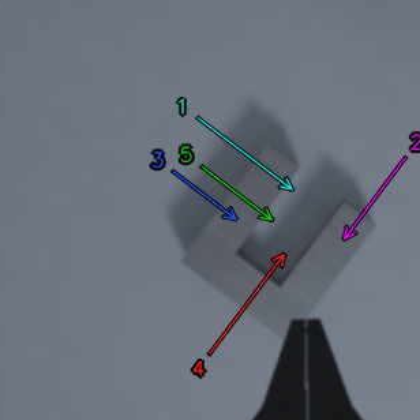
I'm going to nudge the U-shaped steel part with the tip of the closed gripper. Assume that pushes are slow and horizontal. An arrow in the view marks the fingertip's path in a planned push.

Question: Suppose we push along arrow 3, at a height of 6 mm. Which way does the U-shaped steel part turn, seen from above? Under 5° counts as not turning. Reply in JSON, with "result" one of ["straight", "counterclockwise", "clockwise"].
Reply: {"result": "straight"}
